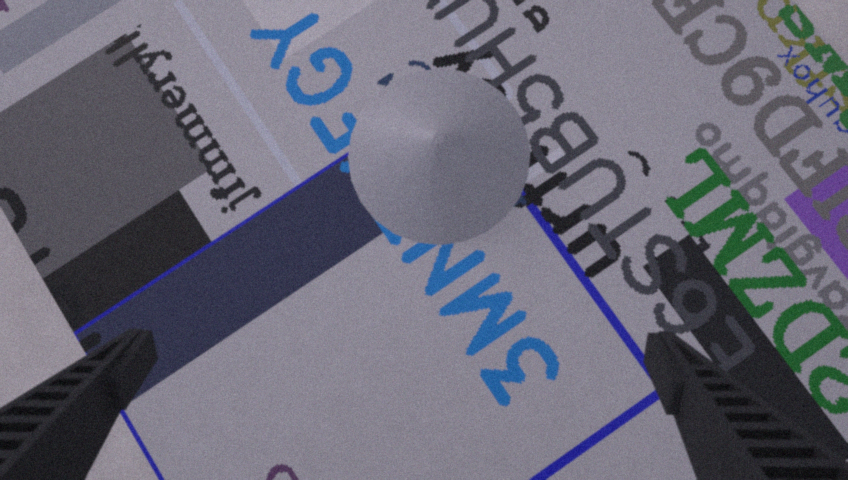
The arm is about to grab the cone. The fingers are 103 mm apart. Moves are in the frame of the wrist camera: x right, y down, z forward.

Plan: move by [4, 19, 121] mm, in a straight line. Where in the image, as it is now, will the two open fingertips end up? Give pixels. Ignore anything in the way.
[286, 346] and [553, 347]

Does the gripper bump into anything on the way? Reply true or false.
true

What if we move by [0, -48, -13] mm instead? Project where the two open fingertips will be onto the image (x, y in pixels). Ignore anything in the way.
[129, 106] and [667, 103]

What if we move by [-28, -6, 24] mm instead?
[81, 304] and [498, 306]

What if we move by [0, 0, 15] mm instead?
[181, 334] and [623, 336]

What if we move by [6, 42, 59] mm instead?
[253, 454] and [600, 458]

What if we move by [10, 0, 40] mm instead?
[250, 321] and [633, 322]

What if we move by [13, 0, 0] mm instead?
[218, 343] and [708, 346]
